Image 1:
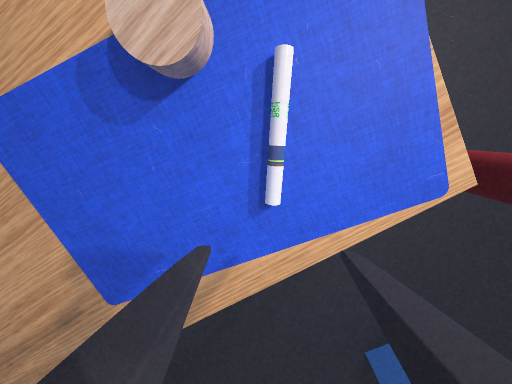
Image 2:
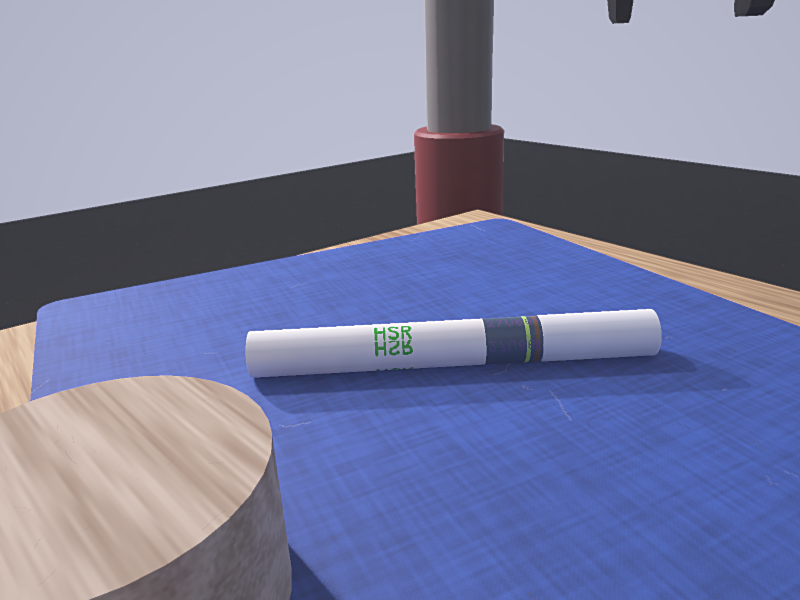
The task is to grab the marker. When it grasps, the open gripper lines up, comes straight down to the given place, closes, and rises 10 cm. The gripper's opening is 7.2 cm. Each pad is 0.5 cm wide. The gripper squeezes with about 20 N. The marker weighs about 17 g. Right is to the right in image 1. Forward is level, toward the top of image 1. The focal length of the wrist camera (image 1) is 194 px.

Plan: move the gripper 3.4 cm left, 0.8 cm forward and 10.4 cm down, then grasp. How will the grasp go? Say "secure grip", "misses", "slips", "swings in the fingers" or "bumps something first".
bumps something first

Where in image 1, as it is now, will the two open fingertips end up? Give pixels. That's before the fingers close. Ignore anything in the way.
(202, 186) and (270, 188)

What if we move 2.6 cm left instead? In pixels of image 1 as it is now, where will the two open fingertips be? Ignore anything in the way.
(164, 248) and (292, 252)

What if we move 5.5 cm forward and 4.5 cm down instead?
(221, 143) and (325, 145)

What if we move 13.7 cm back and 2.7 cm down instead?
(228, 365) and (309, 369)

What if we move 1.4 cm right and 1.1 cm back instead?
(236, 266) and (362, 270)

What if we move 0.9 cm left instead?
(195, 248) and (325, 253)

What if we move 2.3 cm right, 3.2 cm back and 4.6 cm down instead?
(254, 251) and (341, 254)

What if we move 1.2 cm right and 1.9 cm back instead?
(234, 277) and (358, 282)

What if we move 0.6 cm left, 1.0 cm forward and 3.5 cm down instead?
(213, 209) and (314, 212)
